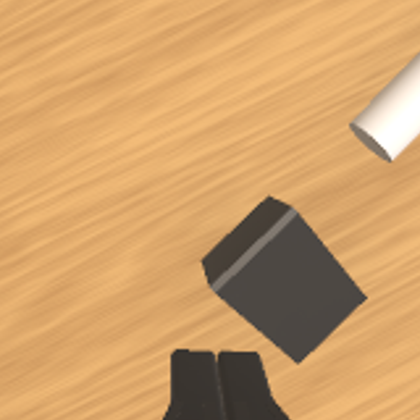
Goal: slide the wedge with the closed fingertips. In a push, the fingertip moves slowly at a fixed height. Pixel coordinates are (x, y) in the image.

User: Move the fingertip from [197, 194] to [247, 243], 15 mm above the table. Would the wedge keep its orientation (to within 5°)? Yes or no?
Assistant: Yes
